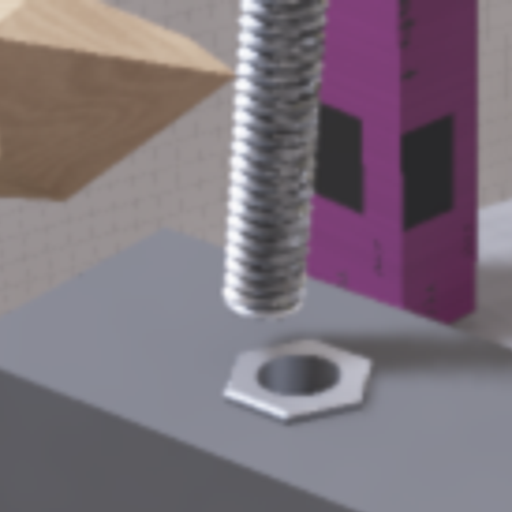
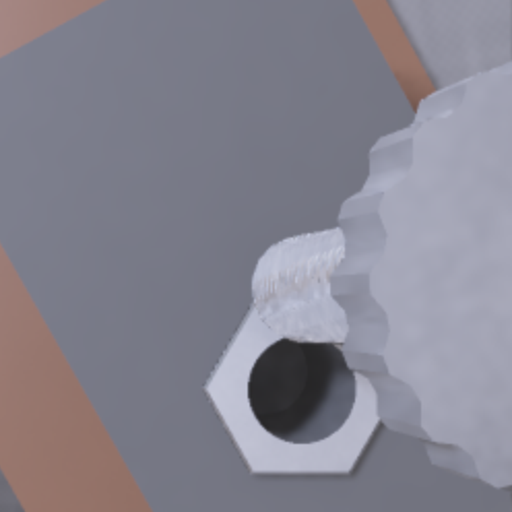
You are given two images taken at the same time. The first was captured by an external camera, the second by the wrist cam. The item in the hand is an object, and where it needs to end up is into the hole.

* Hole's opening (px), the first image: (298, 375)
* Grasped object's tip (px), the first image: (263, 303)
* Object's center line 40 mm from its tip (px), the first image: (282, 34)
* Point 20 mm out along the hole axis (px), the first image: (293, 248)
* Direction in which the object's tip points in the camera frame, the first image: [-0.11, 0.79, 0.60]
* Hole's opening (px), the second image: (302, 389)
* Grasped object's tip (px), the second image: (301, 288)
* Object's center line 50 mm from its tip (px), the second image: (452, 282)
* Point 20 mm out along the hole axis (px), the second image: (325, 400)
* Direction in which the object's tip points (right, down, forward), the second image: [-0.20, 0.00, 0.98]
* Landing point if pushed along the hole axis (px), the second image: (295, 288)
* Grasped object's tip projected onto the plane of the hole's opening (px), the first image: (265, 341)

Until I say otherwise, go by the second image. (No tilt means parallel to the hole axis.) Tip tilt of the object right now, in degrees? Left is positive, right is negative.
+7°

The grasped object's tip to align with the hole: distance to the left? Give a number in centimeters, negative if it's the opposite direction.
-0.08

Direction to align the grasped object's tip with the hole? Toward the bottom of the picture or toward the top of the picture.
Down

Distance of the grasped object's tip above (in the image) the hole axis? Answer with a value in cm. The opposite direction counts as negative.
+1.16
